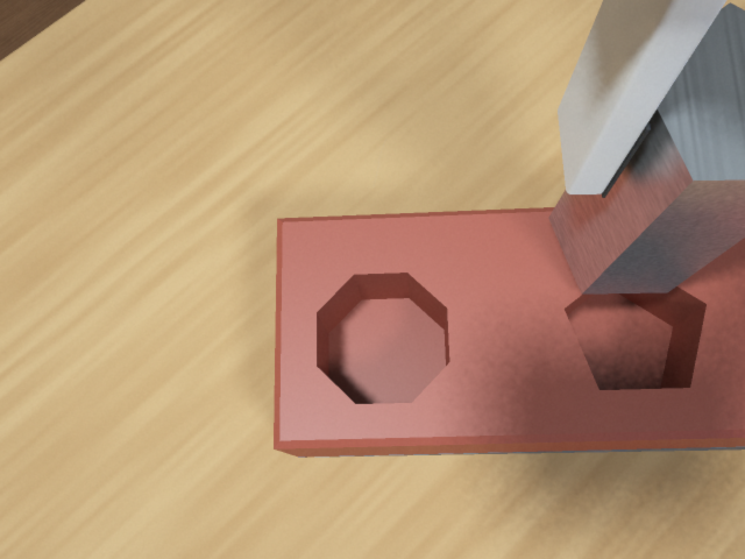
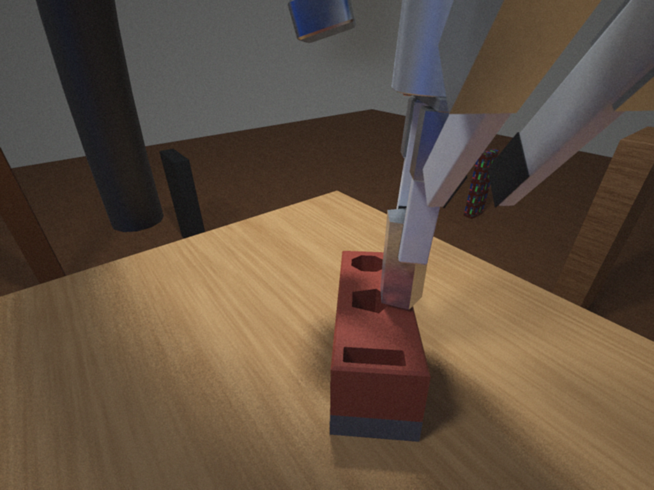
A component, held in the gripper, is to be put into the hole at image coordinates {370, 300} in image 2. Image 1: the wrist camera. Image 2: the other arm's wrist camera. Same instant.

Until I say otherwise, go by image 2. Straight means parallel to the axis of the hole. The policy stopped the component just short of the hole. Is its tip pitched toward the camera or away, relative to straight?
Its tip is pitched away from the camera.
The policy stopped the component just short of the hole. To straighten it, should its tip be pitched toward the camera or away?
Its tip should be pitched toward the camera.
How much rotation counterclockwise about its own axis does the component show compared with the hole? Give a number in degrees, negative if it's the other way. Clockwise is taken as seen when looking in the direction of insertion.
0
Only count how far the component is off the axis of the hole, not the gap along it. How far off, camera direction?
5.8 mm too far from the camera.
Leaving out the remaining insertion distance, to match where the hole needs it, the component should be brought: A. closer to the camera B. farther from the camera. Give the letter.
A
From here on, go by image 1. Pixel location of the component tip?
(618, 237)
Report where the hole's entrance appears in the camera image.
(637, 328)
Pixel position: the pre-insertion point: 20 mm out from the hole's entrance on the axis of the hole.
(662, 309)
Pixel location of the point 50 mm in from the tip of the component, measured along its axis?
(698, 149)
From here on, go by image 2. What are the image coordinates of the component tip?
(399, 295)
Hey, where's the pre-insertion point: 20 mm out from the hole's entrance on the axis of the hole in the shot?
(372, 278)
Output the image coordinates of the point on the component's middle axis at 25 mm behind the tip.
(402, 269)
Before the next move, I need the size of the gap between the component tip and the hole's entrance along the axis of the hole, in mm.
3.3 mm
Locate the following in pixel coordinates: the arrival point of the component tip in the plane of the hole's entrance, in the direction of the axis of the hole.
(398, 299)
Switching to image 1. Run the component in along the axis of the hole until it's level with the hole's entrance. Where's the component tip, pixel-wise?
(615, 241)
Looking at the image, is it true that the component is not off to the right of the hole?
Yes
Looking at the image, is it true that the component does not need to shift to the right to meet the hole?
No
